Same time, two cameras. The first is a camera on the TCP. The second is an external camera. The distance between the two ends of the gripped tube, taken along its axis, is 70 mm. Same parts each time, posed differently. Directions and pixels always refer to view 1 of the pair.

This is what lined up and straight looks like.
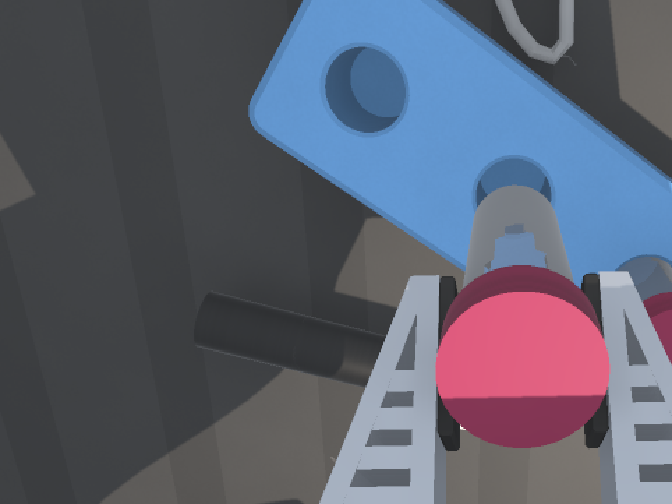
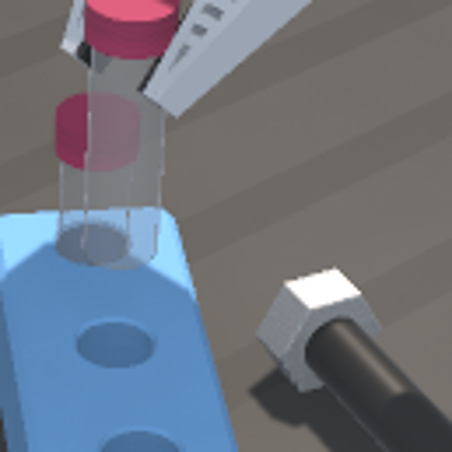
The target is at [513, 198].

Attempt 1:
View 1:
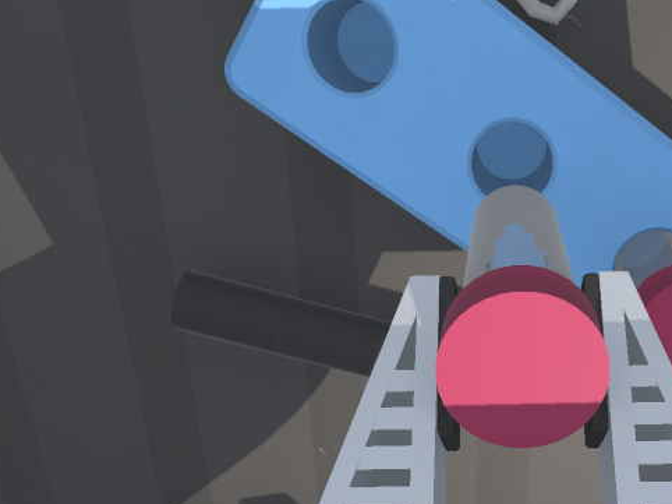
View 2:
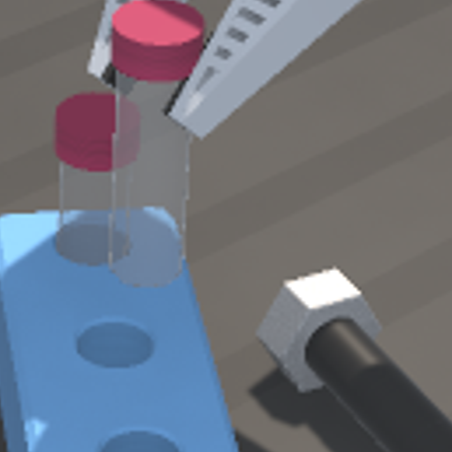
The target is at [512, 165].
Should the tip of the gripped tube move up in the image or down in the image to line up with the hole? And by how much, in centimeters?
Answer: Up, 0.98 cm
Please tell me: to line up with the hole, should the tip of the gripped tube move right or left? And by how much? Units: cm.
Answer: Left, 0.06 cm
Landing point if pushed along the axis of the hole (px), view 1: [514, 207]

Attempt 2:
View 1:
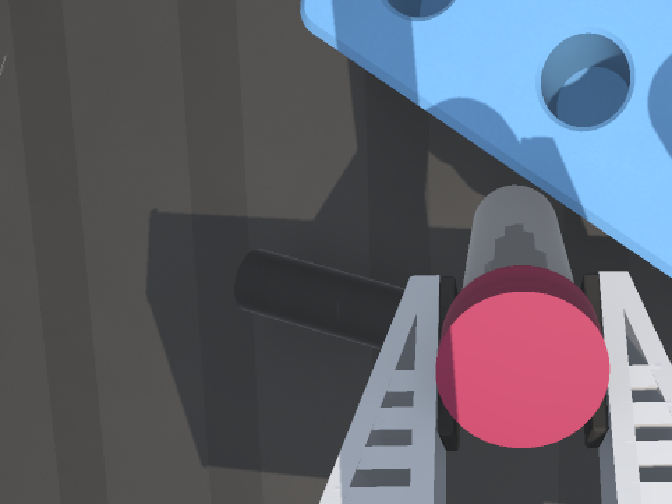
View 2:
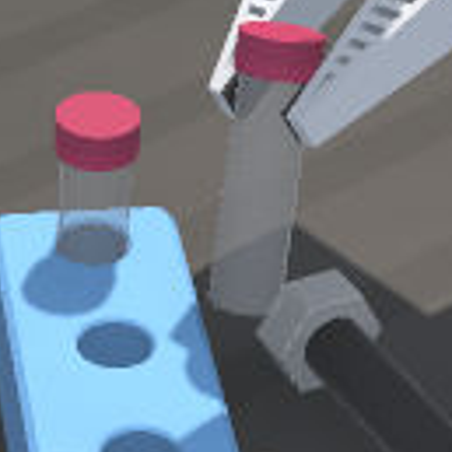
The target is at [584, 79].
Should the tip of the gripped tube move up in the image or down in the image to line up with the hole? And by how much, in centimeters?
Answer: Up, 3.03 cm
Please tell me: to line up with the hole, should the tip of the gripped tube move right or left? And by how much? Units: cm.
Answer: Right, 1.38 cm
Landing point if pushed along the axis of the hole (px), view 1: [518, 227]

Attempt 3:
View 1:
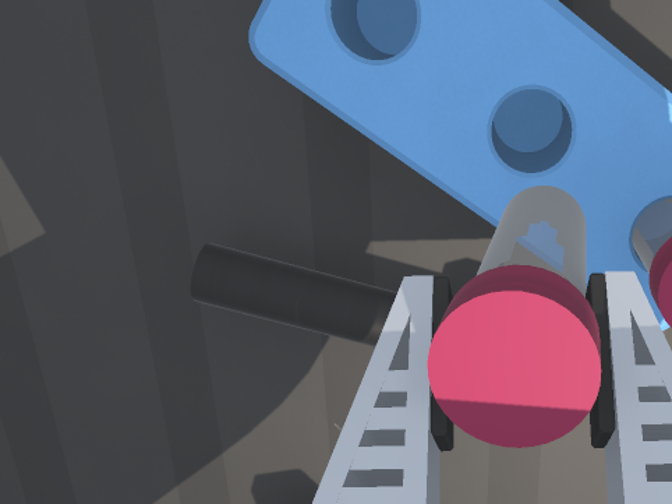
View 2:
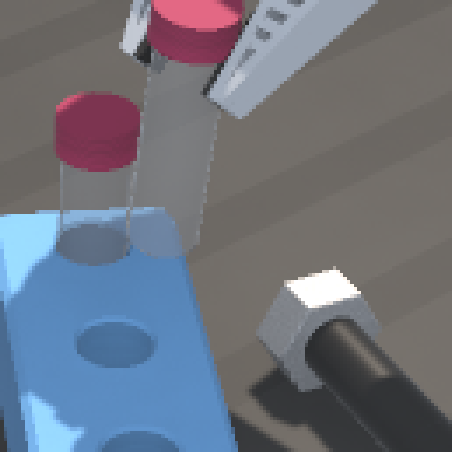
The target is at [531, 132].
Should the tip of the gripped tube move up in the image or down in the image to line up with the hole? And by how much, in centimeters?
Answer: Up, 1.62 cm
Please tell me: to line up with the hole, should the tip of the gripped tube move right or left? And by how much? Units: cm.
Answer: Left, 0.19 cm
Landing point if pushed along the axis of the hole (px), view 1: [538, 202]

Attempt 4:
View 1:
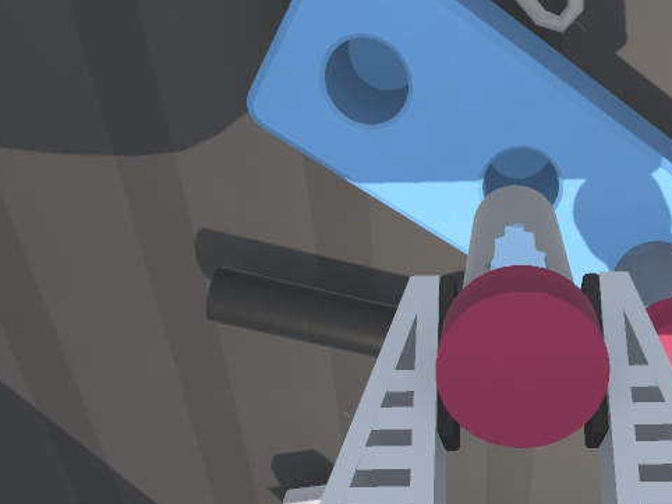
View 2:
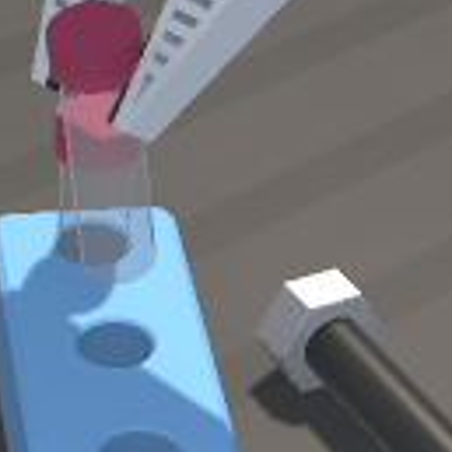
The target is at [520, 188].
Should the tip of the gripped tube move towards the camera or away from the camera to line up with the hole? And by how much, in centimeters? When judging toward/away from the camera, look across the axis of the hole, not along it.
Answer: Away, 0.18 cm
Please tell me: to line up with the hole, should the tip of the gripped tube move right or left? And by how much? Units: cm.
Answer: Right, 0.16 cm
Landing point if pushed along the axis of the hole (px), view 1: [513, 181]

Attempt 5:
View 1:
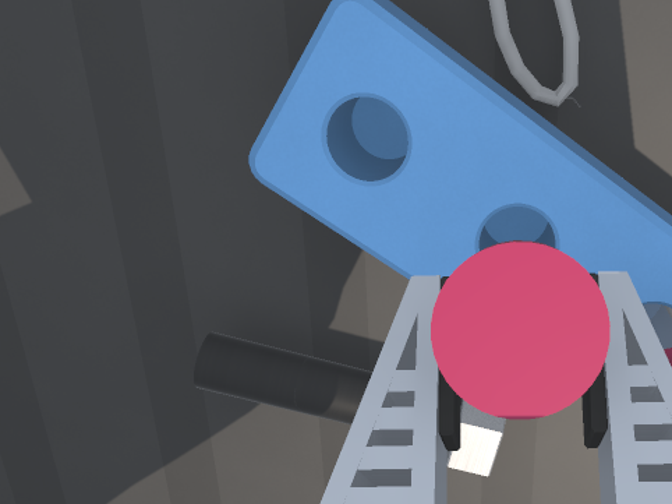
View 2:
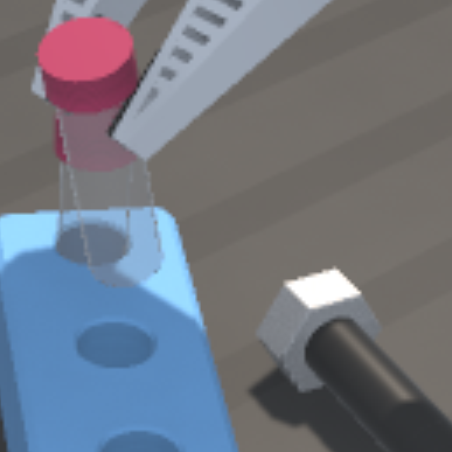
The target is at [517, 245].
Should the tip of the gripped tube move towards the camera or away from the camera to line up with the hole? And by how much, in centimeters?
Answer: Towards, 0.23 cm
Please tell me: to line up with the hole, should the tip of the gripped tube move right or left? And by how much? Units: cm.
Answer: Right, 0.02 cm
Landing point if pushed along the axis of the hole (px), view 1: [516, 254]
